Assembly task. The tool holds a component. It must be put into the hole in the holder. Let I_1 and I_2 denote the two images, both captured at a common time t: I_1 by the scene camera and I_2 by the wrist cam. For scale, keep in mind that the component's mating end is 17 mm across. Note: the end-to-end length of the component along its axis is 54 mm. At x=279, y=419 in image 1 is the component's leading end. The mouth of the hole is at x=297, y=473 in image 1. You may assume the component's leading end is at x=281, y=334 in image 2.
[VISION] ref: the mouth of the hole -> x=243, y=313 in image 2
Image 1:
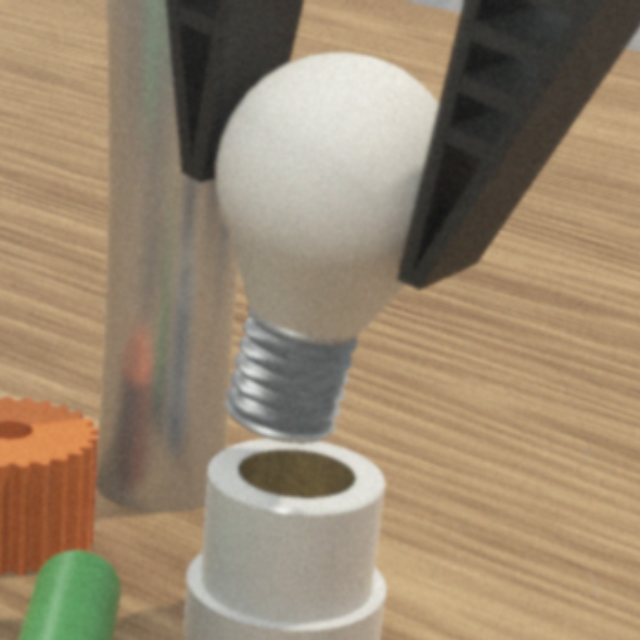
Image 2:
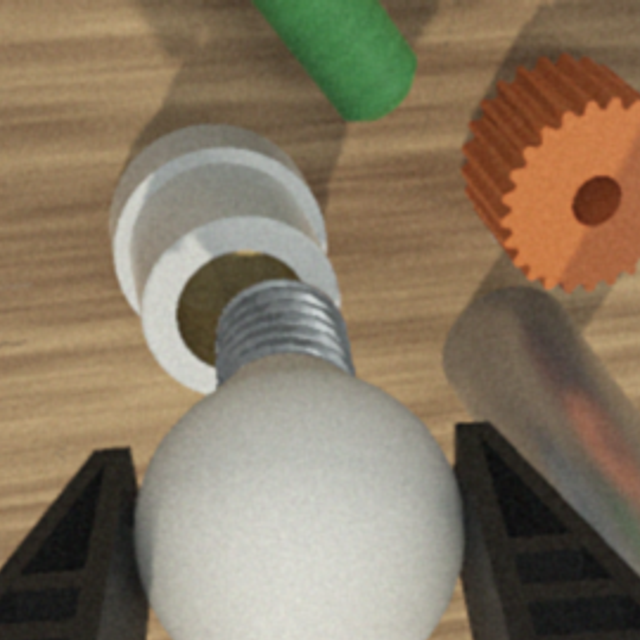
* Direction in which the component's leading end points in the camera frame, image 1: [-0.25, 0.88, 0.41]
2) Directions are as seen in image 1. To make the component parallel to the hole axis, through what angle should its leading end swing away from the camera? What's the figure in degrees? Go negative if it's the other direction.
-1.6
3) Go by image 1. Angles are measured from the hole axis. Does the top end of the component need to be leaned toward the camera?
No
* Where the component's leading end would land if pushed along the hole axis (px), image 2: x=270, y=306
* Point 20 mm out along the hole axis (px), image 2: x=270, y=393
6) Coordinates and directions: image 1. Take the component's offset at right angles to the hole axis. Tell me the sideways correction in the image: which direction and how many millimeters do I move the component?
Right, 3.4 mm
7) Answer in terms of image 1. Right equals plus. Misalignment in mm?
-3.4 mm
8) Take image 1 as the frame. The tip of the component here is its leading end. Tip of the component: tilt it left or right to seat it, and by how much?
Right by 8.4°
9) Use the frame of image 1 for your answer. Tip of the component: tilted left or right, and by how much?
Left by 8.4°
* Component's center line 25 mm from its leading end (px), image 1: x=318, y=262
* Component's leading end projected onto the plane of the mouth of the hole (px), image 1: x=274, y=466
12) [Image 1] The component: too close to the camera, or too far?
Too far
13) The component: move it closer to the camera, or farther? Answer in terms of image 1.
Closer
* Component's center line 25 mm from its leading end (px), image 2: x=293, y=458
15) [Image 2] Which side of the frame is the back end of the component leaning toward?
Left
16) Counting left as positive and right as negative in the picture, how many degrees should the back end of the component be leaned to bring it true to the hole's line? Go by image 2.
-8.4°
